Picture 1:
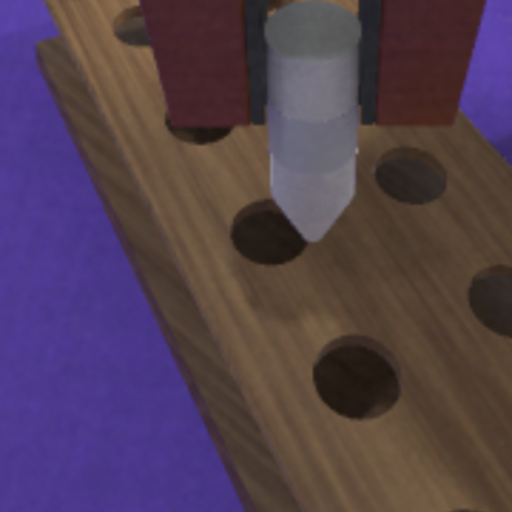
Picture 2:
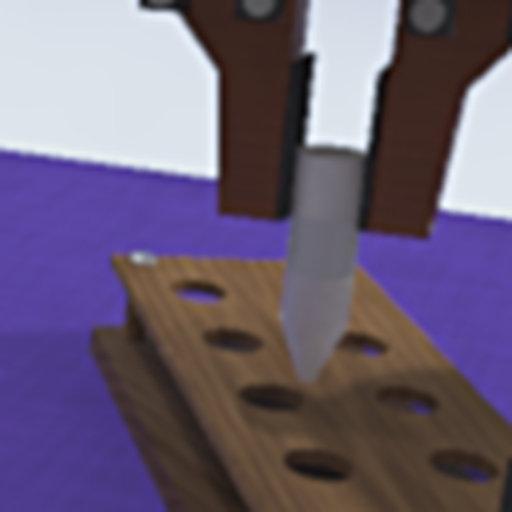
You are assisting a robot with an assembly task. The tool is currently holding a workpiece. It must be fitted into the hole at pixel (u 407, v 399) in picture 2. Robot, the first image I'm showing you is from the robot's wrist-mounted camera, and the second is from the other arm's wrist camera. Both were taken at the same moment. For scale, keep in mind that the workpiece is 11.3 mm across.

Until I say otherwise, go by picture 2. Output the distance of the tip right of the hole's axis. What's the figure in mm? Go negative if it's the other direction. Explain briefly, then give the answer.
Tip at [307, 379], hole at [407, 399]
Gap along the axis ≈ 6.8 mm
Pushed straight in, it lands at [299, 415]
Its miss has a component of 101.3 px left
Scale that way ≈ 5.73 px/mm
Offset = 101.3 / 5.73 = 17.7 mm
Final answer: -17.7
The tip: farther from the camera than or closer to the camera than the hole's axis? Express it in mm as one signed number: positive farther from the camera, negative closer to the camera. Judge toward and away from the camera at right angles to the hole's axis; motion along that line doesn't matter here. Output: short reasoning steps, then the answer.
Picture 2: tip at [307, 379], hole at [407, 399]
Picture 1: tip at [312, 233], hole at [410, 174]
Let g be the gap along the axis, d the offset away from picture 2's camera, and s the offset to the right in picture 2
s ≈ -17.7 mm
In picture 2 it looks 0.0 mm out along the axis: 0.93 g + 0.38 d + 0.01 s = 0.0
In picture 1 it looks -11.4 mm out along the axis: 0.66 g + 0.71 d + 0.25 s = -11.4
Solving: g = 6.8 mm, d = -16.1 mm
Final answer: -16.1
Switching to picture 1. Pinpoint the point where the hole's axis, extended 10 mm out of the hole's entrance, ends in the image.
[420, 133]
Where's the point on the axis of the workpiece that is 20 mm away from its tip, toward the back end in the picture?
[312, 133]
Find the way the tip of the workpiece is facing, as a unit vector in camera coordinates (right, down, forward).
[0.00, 0.78, 0.63]
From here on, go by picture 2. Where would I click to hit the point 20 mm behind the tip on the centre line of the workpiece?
[321, 260]
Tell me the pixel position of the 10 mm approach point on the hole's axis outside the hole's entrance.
[420, 347]
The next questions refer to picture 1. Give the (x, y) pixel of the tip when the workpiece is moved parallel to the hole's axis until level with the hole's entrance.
[309, 261]
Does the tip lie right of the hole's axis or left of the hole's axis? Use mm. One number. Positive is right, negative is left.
-12.8
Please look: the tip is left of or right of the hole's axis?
left
